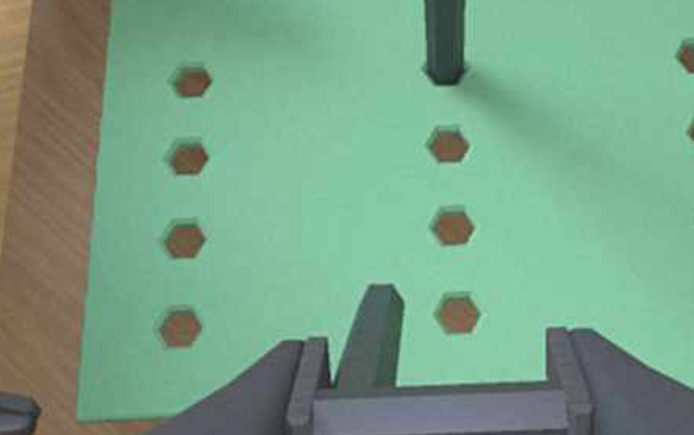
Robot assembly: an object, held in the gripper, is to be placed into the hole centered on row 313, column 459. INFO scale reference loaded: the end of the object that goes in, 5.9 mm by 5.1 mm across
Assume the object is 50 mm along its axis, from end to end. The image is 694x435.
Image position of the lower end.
(382, 303)
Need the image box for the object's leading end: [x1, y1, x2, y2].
[360, 283, 403, 323]
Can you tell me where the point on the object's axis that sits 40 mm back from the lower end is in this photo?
(361, 396)
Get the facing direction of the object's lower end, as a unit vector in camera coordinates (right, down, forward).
[-0.01, -0.18, 0.98]
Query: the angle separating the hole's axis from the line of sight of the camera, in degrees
19°
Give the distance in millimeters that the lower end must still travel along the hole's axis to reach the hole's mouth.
15.0 mm
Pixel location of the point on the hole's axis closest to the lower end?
(460, 275)
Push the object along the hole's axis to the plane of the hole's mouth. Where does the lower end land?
(389, 338)
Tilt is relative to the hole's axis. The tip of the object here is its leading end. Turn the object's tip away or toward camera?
toward
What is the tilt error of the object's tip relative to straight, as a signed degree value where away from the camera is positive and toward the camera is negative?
+31°
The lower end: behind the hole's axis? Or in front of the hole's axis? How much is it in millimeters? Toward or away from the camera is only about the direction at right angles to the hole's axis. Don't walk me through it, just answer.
in front, 2.9 mm
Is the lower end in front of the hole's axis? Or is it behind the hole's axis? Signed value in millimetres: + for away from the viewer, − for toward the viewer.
-2.9
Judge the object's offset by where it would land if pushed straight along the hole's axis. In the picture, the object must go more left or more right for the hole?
More right
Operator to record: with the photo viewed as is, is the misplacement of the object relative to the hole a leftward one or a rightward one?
Leftward
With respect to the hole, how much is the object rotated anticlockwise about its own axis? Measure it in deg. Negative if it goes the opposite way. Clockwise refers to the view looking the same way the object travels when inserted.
0
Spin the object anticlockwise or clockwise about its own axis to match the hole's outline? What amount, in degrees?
0°
